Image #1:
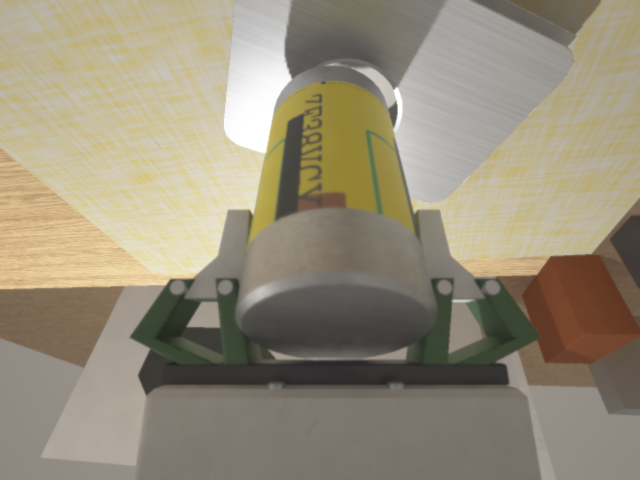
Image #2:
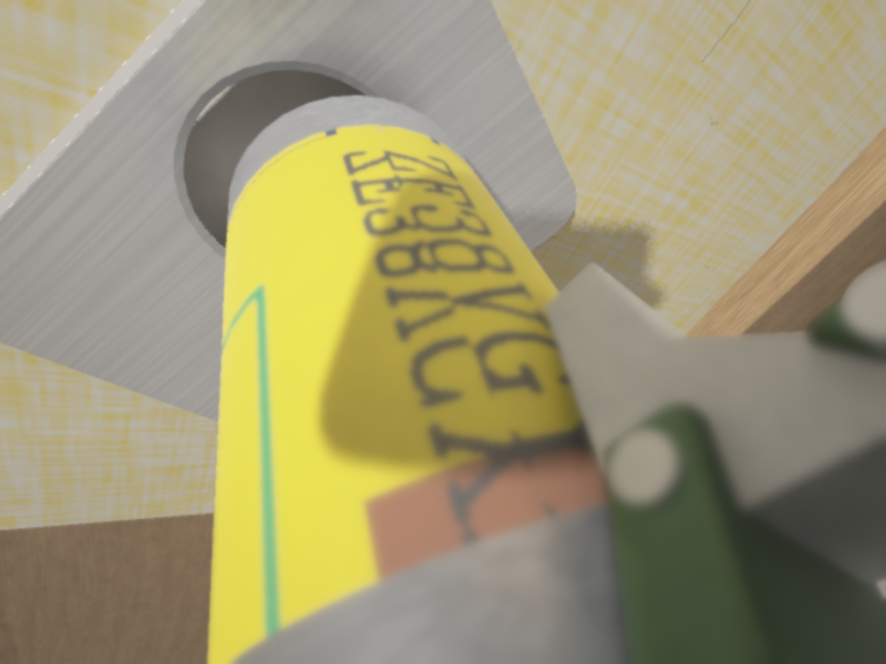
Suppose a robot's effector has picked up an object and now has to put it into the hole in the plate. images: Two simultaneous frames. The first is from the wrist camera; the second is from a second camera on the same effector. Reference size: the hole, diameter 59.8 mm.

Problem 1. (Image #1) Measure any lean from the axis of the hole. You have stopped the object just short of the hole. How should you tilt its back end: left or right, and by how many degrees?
Left, 3.7°

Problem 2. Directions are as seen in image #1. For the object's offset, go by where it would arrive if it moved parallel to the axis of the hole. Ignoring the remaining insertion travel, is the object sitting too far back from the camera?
No.

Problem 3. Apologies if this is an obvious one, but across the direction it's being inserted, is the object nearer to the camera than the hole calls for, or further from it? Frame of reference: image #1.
nearer

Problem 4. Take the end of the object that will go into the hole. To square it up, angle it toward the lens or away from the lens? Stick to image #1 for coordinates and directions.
Toward the lens

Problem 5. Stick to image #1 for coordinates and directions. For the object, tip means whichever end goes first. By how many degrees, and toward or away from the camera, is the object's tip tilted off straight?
2.0 degrees, away from the camera.

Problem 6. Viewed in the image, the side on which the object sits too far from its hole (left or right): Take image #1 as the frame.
Left
